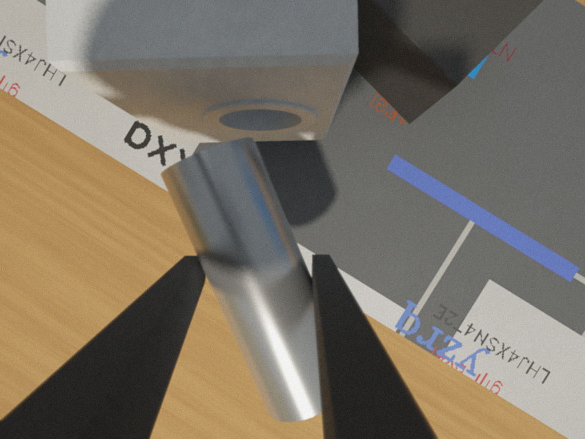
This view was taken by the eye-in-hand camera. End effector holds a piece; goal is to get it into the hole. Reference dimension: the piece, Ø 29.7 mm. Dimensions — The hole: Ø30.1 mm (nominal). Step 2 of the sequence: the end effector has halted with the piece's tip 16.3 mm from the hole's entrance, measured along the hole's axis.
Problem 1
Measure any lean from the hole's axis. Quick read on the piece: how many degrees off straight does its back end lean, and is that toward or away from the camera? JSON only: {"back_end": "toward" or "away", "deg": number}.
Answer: {"back_end": "away", "deg": 2.0}
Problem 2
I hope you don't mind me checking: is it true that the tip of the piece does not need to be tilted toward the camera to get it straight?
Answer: Yes
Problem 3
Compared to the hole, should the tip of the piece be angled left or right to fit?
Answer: Right.
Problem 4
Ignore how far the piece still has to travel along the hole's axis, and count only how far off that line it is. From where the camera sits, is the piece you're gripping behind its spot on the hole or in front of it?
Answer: In front
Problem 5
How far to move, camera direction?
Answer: 19.9 mm away from the camera.
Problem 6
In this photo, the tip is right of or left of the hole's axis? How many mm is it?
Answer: left, 17.6 mm
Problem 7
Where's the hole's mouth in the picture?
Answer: x=260, y=121
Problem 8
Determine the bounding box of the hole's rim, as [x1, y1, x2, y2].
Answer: [218, 109, 301, 130]
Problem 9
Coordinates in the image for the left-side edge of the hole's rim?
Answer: x=218, y=120
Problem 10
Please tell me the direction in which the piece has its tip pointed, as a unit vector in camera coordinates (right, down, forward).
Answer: [-0.39, -0.92, -0.09]
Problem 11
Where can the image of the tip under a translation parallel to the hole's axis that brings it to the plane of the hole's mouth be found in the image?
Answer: x=206, y=103
